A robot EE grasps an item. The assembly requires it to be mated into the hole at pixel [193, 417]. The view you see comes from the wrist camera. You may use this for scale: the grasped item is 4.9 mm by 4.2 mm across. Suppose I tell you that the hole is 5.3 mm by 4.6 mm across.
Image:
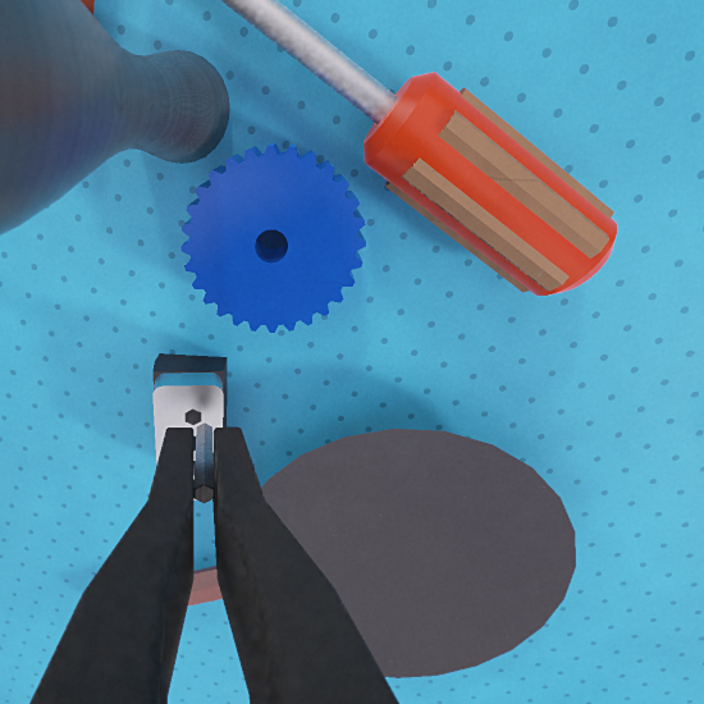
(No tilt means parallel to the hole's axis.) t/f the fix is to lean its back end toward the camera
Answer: false

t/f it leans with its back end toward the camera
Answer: true

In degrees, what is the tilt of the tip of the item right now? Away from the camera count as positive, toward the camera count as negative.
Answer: +7°

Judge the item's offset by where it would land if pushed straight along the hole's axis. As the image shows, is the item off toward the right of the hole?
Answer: Yes
